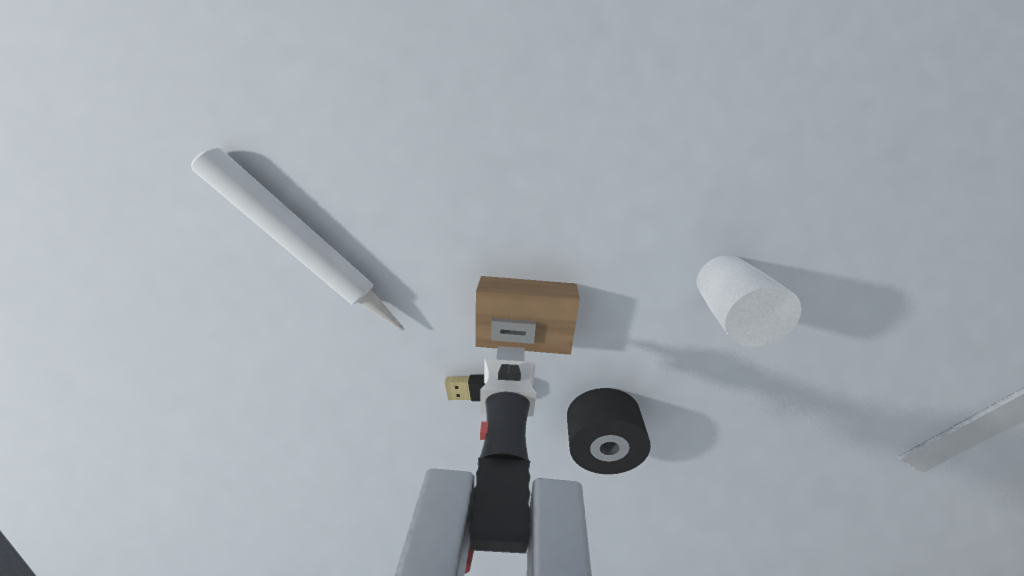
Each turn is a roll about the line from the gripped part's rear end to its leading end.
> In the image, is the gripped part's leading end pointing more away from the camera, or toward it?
away
